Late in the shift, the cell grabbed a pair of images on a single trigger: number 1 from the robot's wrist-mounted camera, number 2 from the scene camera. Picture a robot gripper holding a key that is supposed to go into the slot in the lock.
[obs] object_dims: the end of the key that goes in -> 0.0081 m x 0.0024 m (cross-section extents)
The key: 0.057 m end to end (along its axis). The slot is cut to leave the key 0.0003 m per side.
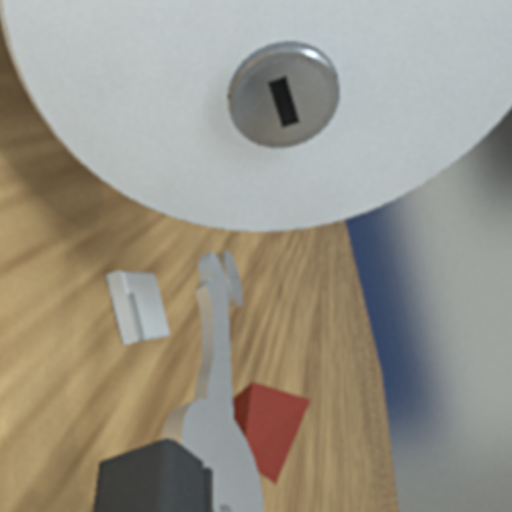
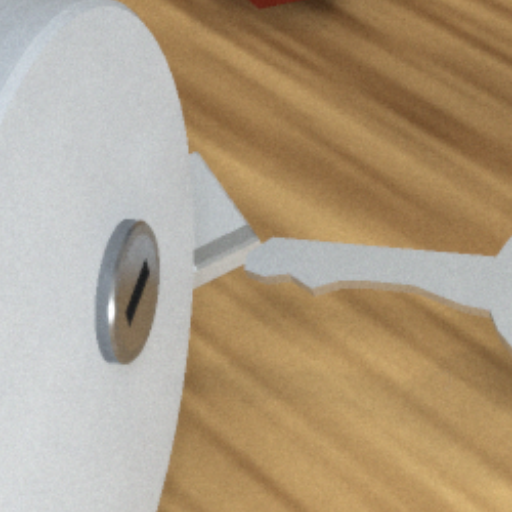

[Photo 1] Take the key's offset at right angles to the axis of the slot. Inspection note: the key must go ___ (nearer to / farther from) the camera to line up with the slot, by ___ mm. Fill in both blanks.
Nearer to, 26 mm
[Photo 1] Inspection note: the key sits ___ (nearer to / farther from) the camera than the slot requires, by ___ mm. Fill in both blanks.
Farther from, 26 mm
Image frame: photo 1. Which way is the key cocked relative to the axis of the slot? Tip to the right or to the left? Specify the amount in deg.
0°
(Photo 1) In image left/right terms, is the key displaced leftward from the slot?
Yes
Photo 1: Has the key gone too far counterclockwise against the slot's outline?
Yes
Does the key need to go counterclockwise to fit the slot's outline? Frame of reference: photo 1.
No
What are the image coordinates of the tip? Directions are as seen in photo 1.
[209, 257]
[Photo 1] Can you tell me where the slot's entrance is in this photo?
[284, 102]
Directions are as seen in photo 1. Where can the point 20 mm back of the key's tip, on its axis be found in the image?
[211, 342]
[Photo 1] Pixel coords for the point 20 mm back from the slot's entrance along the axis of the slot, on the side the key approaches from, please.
[295, 186]
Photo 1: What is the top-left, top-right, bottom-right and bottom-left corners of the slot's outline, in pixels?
[267, 82], [286, 75], [299, 122], [282, 128]
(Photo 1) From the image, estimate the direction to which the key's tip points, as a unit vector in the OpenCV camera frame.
[0.00, -0.81, 0.58]
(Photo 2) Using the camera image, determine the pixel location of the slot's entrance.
[137, 292]
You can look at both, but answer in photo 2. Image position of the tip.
[247, 265]
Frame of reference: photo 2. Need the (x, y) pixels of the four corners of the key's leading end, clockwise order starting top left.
[247, 253], [250, 261], [247, 277], [243, 269]
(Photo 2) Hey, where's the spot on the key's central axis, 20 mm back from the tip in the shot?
[388, 278]
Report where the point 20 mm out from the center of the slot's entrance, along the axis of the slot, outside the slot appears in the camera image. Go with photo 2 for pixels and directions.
[294, 307]
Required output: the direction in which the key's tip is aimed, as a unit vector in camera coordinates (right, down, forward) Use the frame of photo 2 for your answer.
[-0.97, -0.04, 0.22]
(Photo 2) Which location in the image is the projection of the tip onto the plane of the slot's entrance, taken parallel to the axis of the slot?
[210, 261]
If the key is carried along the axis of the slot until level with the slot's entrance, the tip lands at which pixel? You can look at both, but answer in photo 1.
[208, 237]
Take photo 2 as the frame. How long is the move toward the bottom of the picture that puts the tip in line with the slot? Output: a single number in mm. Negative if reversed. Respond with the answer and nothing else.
5
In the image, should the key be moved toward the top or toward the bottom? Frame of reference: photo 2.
Bottom
